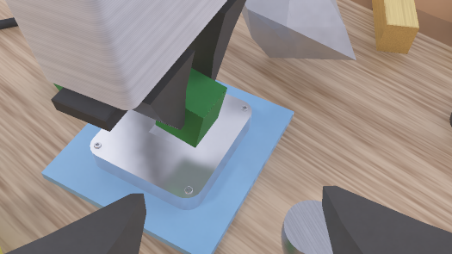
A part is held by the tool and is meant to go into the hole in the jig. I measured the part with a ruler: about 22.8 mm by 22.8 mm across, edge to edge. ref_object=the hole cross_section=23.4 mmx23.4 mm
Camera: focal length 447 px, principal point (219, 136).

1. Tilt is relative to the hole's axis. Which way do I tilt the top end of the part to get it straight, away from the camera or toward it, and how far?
Away from the camera, 3 degrees

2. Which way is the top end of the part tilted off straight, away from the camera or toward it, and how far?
Toward the camera, 3 degrees

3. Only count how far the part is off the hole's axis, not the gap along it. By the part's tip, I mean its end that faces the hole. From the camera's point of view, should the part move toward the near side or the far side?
Toward the far side.

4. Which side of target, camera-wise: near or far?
Near.

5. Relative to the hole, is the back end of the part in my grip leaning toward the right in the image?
Yes

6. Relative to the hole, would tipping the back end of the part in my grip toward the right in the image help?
No

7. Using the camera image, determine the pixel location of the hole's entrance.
(177, 125)

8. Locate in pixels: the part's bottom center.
(187, 121)

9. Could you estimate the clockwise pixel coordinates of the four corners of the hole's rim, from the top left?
(171, 104), (205, 119), (184, 148), (148, 131)

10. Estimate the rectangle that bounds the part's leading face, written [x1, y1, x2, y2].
[155, 96, 217, 148]

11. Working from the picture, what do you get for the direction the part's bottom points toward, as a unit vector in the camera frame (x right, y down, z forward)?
[-0.20, 0.57, 0.80]

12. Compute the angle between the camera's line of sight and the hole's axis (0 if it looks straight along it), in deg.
39 degrees

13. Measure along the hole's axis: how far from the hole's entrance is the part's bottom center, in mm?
25.5 mm

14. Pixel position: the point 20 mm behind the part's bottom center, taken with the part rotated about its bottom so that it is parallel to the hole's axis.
(185, 94)

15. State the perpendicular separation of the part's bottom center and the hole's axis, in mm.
19.0 mm
